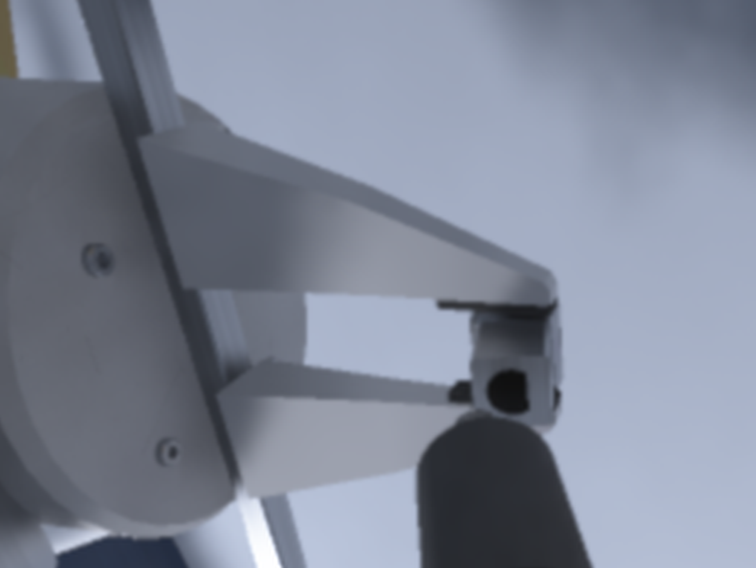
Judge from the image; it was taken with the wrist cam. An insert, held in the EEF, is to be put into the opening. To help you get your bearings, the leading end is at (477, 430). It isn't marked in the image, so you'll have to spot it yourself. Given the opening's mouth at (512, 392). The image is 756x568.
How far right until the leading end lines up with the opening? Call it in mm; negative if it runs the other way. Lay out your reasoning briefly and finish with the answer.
Leading end at (477, 430), opening at (512, 392)
Gap along the axis ≈ 10.8 mm
Pushed straight in, it lands at (484, 394)
Its miss has a component of 27.4 px left
Scale that way ≈ 6.64 px/mm
Offset = 27.4 / 6.64 = 4.1 mm
Answer: 4.1

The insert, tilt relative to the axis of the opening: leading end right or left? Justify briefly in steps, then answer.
Leading end at (477, 430)
20 mm back along its center line: (494, 512)
If it were straight, that would be at (462, 515)
The difference has a component of 31.3 px right
At about 8.49 px/mm, that's 31.3 / 8.49 = 3.7 mm
Its back end leans asin(3.7 / 20) = 11° that way, so its leading end points left
Answer: Left

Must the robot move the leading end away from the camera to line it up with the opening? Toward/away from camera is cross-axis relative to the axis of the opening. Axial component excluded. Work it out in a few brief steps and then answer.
Leading end at (477, 430), opening at (512, 392)
Gap along the axis ≈ 10.8 mm
Pushed straight in, it lands at (484, 394)
Its miss has a component of 6.5 px away from the camera
Scale that way ≈ 5.77 px/mm
Offset = 6.5 / 5.77 = 1.1 mm
Answer: No

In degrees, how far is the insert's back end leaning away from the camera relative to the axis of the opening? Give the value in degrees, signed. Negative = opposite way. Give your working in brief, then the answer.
Leading end at (477, 430)
20 mm back along its center line: (494, 512)
If it were straight, that would be at (462, 515)
The difference has a component of 6.0 px towards the camera
At about 6.7 px/mm, that's 6.0 / 6.7 = 0.9 mm
Its back end leans asin(0.9 / 20) = 3° that way, so its leading end points away from the camera
Answer: -3
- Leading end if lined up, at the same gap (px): (508, 428)
